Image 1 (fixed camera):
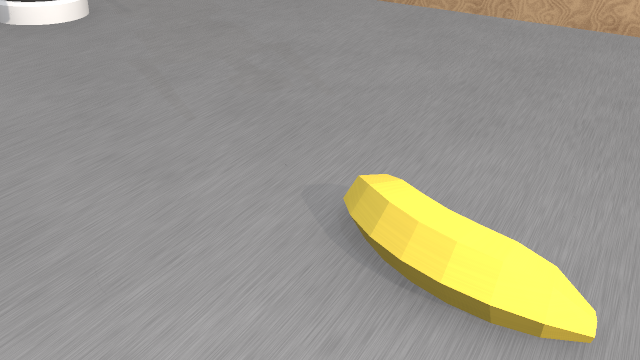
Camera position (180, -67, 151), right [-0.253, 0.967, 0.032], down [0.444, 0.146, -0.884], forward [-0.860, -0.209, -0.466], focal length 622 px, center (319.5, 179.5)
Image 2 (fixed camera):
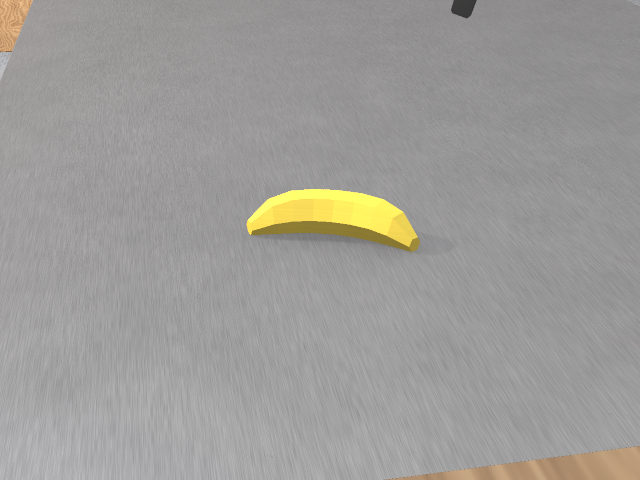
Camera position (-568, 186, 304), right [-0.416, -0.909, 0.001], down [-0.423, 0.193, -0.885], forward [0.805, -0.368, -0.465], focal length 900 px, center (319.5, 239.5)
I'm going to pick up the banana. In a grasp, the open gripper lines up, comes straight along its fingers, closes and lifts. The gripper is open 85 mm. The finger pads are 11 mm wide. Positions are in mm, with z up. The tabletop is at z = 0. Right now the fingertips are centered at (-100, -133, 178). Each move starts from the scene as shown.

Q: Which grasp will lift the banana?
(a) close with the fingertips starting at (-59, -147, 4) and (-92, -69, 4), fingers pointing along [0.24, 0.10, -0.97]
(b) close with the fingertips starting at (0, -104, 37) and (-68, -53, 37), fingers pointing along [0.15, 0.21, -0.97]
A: (a)

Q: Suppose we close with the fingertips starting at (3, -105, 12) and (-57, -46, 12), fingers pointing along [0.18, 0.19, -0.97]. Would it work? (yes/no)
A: yes

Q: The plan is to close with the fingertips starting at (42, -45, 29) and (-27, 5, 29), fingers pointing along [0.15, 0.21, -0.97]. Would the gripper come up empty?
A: Yes

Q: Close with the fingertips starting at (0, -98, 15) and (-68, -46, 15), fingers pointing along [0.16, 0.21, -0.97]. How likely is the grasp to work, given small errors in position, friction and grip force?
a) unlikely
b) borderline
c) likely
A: b

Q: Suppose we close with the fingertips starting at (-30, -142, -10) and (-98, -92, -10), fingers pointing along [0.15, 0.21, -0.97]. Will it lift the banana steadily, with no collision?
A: No.
